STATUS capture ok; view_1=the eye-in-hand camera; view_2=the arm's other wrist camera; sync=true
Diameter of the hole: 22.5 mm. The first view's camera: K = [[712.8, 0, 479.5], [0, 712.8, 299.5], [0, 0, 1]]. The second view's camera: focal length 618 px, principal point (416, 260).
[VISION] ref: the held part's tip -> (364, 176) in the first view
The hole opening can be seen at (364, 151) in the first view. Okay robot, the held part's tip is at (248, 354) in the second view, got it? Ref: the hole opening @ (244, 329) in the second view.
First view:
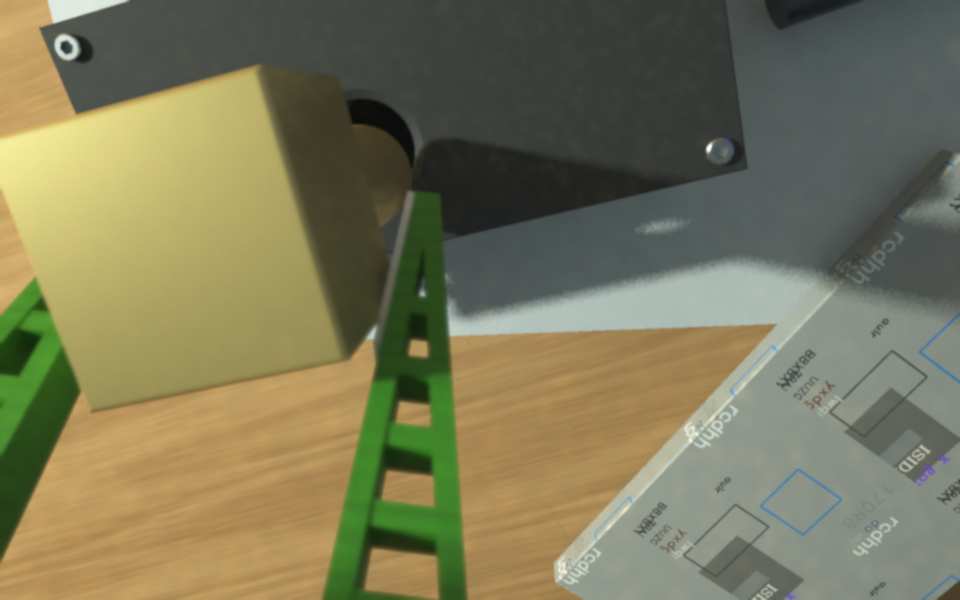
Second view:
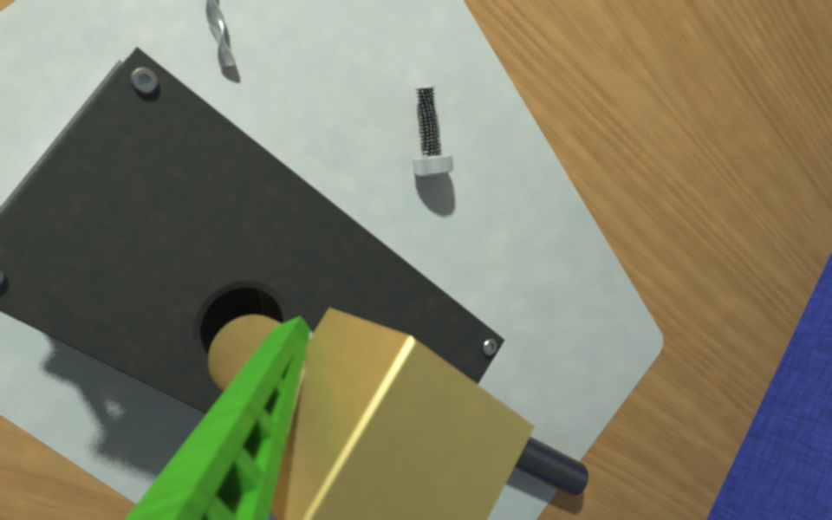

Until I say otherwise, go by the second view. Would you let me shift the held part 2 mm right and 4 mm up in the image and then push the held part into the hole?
No. Swing the held part's back end 3° left and 4° down in the image, pivoting on its tip. Then make that move, and push it straight in.
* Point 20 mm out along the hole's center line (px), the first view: (342, 165)
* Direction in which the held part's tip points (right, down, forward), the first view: [0.08, -0.26, 0.96]
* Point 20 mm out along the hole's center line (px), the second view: (266, 350)
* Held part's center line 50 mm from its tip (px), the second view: (334, 412)
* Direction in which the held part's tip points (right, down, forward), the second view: [-0.54, -0.08, 0.83]
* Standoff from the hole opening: 10 mm
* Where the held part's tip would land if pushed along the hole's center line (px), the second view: (238, 344)
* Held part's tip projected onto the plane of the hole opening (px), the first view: (373, 168)
